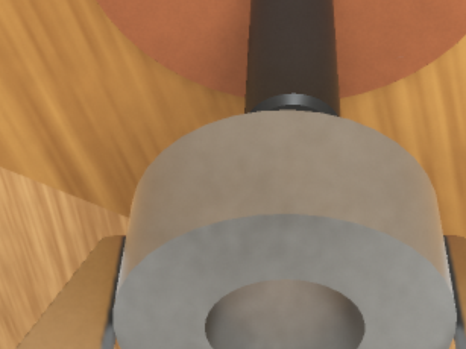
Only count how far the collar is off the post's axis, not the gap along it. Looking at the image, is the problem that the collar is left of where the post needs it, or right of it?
It's left of it.
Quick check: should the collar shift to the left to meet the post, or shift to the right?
It should shift to the right.
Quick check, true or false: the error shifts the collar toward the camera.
True
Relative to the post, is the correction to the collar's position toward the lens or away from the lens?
Away from the lens
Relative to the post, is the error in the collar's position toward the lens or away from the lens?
Toward the lens
